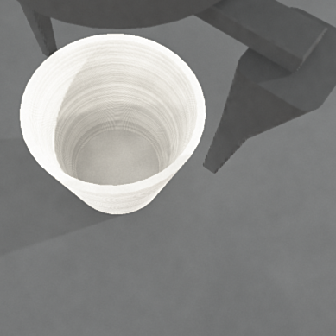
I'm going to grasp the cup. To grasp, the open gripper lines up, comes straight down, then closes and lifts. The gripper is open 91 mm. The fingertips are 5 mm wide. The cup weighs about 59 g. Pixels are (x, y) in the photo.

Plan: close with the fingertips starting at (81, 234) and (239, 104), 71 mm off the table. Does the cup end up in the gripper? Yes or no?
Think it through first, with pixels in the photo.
Way in: clear.
The fingers overlap it by 4 mm from their tips.
They meet a corner or a slope.
That's too steep for friction to hold.
Answer: No
